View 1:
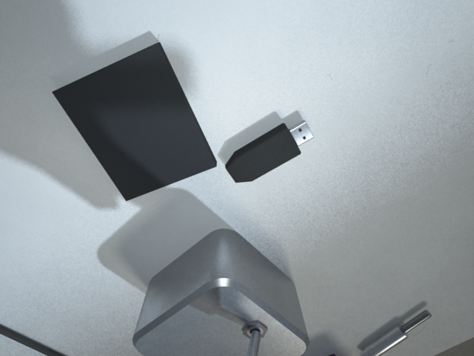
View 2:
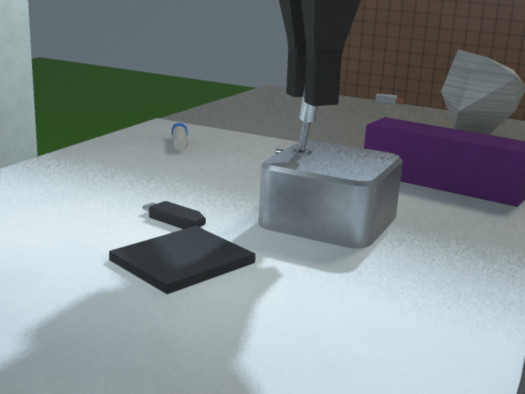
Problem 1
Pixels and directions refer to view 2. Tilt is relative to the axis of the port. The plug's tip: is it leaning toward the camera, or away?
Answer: away

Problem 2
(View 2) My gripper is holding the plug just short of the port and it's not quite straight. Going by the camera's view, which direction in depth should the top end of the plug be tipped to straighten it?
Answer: Away from the camera

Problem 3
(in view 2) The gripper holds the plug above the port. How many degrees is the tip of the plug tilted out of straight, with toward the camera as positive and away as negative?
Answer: -14°

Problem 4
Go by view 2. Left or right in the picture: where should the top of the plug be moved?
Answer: Left

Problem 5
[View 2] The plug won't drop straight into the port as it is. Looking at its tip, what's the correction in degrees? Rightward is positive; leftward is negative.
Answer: +6°
